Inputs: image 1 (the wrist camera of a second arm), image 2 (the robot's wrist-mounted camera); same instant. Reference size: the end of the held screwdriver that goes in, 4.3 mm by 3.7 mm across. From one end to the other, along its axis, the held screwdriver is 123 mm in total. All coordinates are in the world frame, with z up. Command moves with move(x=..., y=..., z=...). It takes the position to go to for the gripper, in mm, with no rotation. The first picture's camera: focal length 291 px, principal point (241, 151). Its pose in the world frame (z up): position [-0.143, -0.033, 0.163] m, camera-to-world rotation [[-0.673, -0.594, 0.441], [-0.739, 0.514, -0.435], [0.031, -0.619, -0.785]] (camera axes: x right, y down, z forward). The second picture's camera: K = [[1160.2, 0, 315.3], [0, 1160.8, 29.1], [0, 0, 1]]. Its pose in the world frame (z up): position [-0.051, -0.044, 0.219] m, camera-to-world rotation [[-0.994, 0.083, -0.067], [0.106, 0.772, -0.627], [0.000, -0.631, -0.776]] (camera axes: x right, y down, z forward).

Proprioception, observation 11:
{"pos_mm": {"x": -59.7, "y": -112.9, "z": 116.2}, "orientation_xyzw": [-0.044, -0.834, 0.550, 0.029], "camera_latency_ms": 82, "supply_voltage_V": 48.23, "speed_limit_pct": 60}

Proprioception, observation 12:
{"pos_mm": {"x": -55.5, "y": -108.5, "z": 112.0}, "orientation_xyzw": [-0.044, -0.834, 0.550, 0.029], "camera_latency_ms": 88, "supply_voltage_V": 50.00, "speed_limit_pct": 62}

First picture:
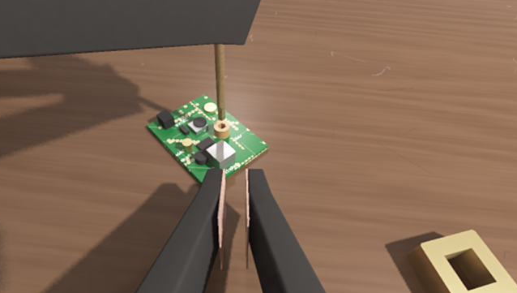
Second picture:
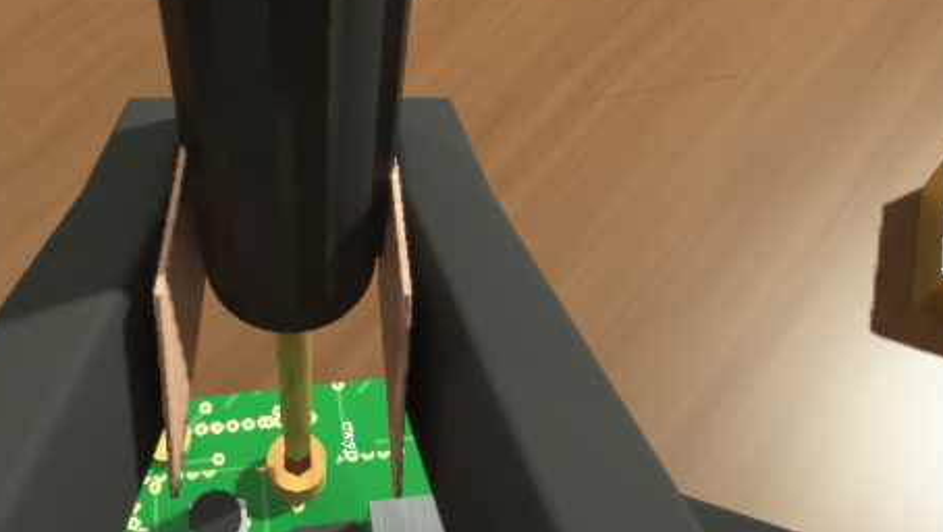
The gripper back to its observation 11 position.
move(x=-59.7, y=-112.9, z=116.2)
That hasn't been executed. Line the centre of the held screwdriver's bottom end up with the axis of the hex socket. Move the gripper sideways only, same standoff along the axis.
move(x=-55.4, y=-108.5, z=112.0)
